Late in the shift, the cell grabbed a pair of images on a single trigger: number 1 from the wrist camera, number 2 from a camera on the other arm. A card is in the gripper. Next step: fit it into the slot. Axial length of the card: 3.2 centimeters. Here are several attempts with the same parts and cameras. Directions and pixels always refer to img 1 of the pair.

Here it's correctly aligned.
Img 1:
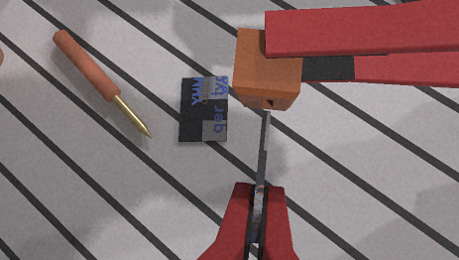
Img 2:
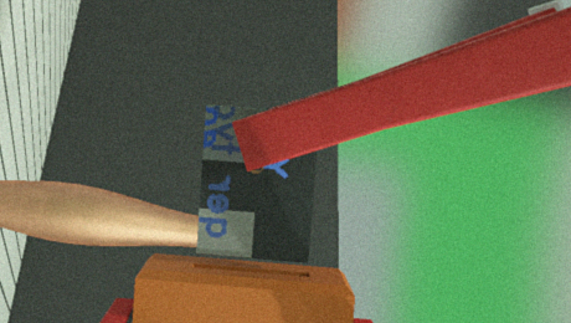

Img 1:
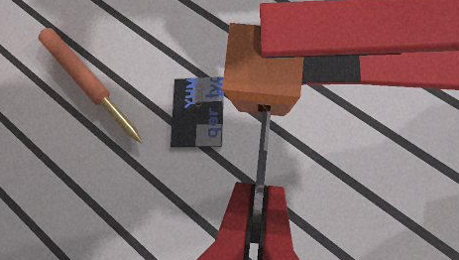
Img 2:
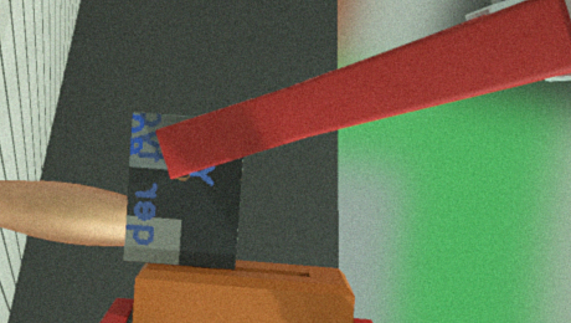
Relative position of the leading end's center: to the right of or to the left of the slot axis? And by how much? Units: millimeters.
right, 0.8 mm
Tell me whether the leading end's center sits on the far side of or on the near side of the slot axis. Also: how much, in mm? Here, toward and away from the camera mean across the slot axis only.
far side, 15.4 mm
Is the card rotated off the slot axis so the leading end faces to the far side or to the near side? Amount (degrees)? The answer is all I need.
0.0 deg
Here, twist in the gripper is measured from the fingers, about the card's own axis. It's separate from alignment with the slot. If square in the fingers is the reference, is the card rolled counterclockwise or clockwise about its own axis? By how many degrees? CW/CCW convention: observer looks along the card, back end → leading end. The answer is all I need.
0.0 deg
